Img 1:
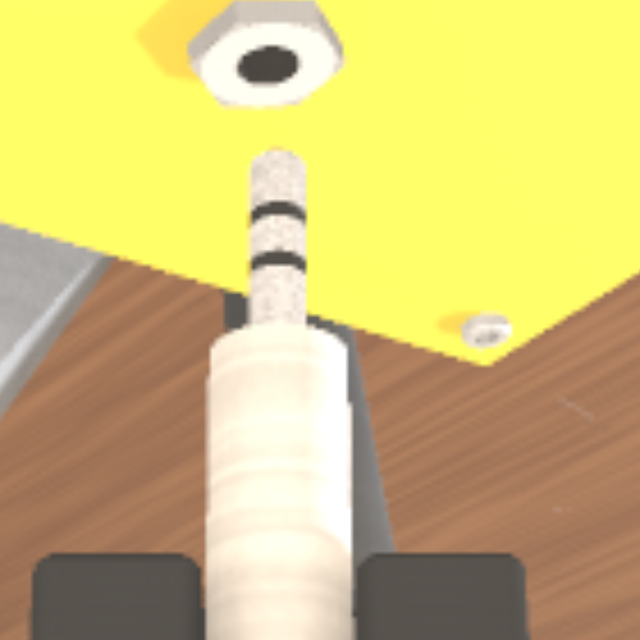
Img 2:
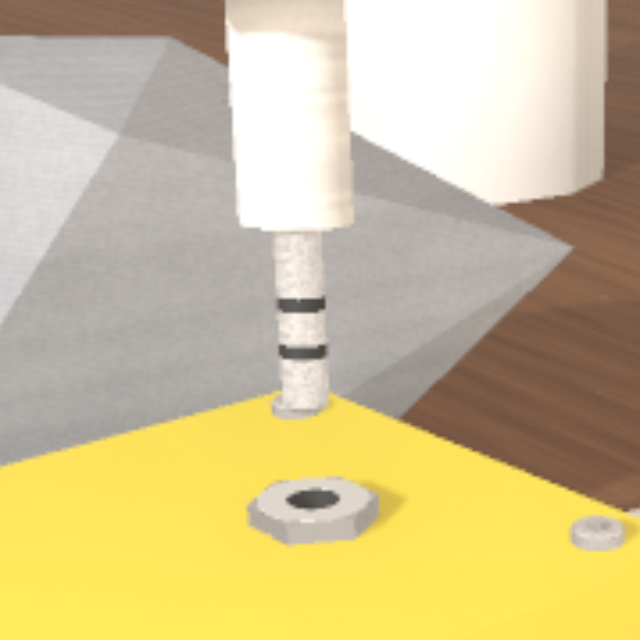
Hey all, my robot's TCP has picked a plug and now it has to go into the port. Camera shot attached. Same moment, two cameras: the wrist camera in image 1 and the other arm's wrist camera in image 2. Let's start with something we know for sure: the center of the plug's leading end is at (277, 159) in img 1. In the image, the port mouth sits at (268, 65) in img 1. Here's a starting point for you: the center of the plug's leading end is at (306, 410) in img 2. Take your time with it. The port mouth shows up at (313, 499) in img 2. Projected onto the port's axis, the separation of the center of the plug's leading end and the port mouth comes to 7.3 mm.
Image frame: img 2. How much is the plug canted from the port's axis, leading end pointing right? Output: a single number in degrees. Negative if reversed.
-1
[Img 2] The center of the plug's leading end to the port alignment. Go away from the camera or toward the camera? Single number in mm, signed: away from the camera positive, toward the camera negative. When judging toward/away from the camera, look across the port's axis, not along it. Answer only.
0
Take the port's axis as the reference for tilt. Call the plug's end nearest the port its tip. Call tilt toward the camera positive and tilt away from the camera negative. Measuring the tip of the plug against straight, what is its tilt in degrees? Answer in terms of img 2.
+6°
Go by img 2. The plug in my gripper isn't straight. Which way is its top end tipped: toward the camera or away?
Away from the camera.
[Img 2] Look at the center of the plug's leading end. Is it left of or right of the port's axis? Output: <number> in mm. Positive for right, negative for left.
0
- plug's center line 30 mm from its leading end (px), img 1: (279, 610)
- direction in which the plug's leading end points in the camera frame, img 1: [0.00, -0.89, 0.46]
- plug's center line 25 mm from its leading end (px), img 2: (288, 61)
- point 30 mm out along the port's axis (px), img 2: (285, 101)
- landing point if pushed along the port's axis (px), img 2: (312, 498)
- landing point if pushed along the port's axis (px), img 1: (265, 66)
